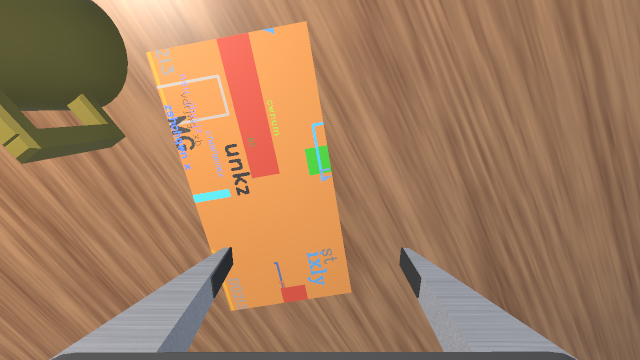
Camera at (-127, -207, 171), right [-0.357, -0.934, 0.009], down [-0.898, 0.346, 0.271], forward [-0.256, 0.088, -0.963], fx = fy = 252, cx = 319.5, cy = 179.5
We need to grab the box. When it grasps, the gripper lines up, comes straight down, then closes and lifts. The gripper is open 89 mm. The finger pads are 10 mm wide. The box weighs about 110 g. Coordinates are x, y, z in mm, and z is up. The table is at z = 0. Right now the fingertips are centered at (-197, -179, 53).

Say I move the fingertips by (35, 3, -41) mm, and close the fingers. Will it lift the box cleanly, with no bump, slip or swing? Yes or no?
No

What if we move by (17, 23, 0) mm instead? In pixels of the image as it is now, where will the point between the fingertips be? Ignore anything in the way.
(263, 243)

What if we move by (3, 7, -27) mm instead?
(305, 231)

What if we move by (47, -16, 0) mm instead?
(311, 165)
